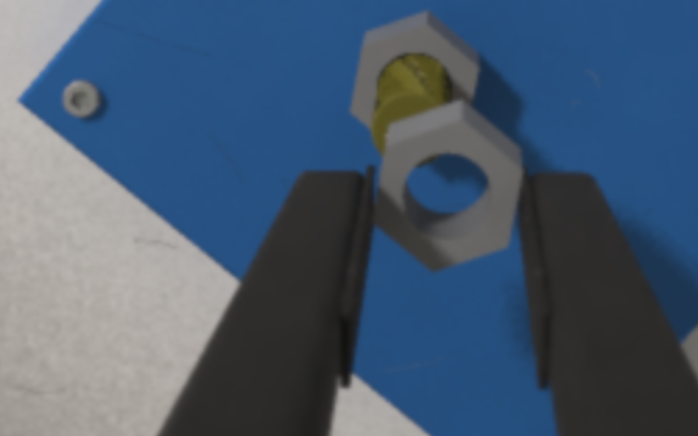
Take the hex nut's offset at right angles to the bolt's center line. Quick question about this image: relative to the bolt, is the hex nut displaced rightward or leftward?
It's displaced rightward.
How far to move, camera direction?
3.3 mm toward the camera.
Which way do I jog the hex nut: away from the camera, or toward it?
toward
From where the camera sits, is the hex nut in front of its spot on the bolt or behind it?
behind
